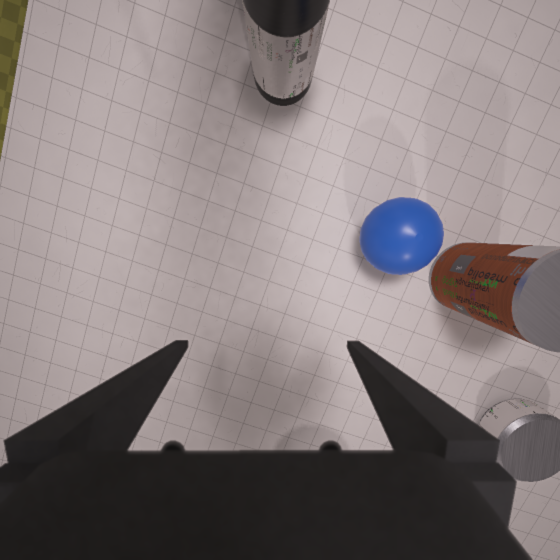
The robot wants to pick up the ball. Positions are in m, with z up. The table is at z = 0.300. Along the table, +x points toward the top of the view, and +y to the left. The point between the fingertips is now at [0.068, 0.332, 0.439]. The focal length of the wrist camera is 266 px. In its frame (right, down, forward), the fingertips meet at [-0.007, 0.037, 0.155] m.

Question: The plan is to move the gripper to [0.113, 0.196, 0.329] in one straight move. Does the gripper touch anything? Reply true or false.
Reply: true

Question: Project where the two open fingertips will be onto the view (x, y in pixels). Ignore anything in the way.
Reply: [365, 252] and [460, 253]

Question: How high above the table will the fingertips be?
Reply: 0.029 m
